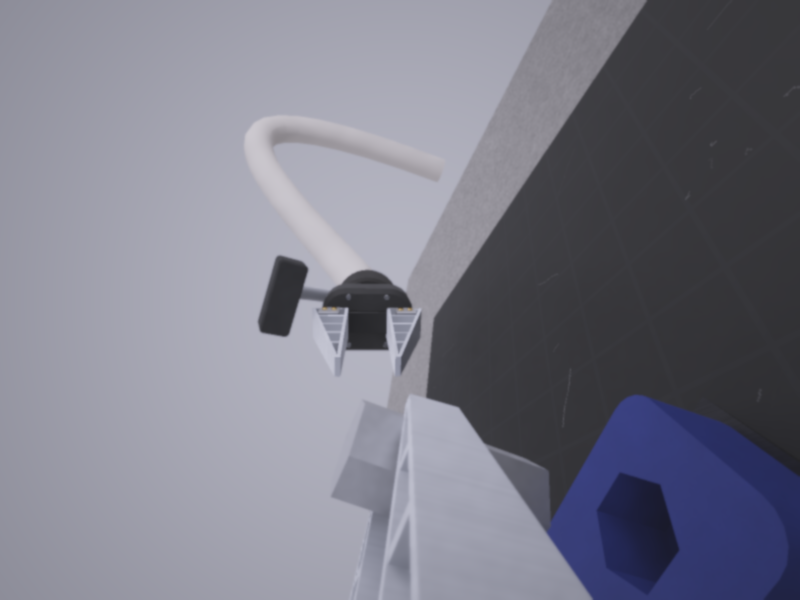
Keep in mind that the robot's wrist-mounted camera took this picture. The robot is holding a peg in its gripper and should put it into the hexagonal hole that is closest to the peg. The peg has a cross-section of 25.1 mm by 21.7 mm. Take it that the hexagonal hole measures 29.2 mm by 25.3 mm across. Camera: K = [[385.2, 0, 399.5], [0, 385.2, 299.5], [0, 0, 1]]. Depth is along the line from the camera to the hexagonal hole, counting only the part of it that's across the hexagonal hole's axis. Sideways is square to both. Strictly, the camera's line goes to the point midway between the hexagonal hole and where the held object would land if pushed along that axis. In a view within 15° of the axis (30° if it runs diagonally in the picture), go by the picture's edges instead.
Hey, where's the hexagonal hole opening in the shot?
[632, 527]
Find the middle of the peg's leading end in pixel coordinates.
[524, 506]
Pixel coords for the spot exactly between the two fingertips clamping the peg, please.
[415, 448]
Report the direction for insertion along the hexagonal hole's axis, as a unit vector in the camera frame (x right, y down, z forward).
[0.94, 0.32, 0.08]
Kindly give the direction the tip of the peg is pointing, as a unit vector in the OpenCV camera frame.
[0.93, 0.36, 0.09]
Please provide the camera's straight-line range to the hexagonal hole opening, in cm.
13.3 cm
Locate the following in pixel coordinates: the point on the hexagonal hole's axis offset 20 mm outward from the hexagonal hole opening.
[563, 506]
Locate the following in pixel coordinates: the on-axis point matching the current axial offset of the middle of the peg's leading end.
[530, 496]
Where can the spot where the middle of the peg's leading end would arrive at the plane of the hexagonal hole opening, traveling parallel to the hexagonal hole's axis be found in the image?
[625, 537]
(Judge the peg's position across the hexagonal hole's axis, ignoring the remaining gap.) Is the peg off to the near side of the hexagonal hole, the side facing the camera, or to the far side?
far
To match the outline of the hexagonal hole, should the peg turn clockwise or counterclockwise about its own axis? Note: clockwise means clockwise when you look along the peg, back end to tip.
Counterclockwise
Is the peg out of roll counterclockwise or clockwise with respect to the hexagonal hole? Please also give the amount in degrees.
Clockwise, 3°
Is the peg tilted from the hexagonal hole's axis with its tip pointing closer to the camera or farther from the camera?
Farther
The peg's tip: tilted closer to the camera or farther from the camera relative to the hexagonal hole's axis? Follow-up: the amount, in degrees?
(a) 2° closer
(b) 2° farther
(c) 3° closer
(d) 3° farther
b
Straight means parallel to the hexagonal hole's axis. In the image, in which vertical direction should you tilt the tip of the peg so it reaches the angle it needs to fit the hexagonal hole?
Up
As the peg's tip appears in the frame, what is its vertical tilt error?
Tip tilted down
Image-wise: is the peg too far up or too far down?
Too far down
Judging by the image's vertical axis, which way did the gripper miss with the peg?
Down
